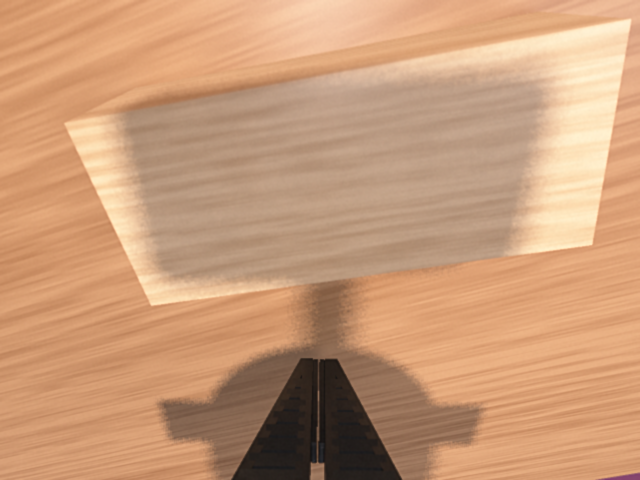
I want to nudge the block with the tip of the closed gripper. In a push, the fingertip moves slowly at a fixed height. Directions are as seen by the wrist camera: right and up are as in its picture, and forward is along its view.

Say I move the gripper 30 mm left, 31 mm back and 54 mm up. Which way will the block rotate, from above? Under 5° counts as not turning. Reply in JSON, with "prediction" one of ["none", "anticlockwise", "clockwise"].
{"prediction": "clockwise"}

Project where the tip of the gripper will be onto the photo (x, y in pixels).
[202, 193]

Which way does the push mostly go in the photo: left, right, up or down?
up

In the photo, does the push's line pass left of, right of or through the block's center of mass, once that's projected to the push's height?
Left of it
